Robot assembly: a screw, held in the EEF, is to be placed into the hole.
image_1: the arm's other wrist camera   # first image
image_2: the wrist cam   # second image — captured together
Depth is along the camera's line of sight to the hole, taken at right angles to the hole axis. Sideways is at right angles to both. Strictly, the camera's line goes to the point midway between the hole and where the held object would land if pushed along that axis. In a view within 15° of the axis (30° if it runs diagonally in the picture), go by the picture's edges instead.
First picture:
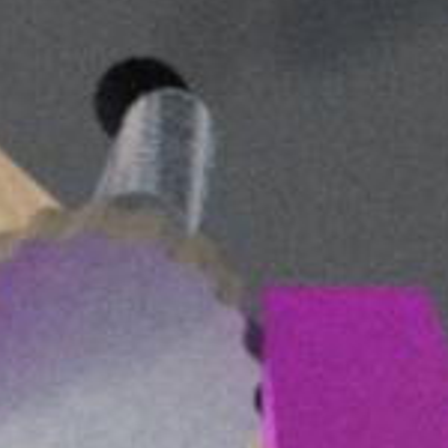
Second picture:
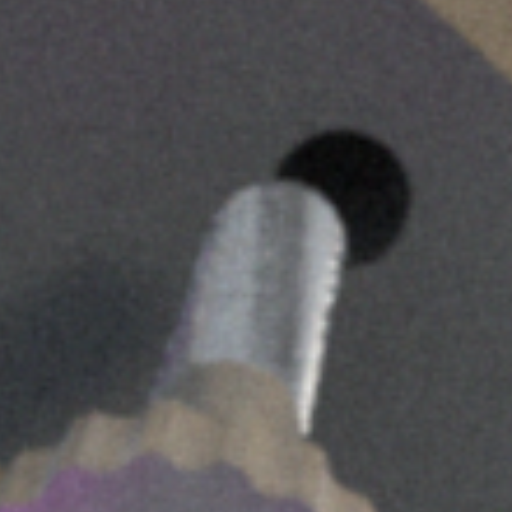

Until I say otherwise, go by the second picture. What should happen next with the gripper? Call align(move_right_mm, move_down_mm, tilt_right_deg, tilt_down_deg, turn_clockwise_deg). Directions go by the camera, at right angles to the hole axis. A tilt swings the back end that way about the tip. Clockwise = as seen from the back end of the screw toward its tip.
align(2.7, -0.4, 2, -5, 0)

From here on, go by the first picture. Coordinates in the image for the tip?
(170, 134)

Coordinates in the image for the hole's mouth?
(142, 104)

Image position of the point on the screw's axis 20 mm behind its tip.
(141, 227)

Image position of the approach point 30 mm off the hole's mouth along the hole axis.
(67, 281)

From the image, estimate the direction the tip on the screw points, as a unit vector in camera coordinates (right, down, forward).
[0.08, -0.34, 0.94]

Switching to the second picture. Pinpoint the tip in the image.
(277, 243)

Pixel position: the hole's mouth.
(340, 199)

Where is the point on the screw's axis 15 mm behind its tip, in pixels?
(245, 358)

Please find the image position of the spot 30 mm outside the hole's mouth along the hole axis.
(325, 367)

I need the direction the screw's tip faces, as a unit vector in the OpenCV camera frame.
[-0.07, -0.09, 0.99]

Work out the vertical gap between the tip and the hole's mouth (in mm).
7

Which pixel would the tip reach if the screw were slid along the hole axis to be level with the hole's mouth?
(283, 210)

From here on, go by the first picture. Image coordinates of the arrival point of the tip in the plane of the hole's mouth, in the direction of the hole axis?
(182, 99)

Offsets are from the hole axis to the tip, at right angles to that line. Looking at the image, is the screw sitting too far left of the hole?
No

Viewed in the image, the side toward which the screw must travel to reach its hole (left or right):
Left
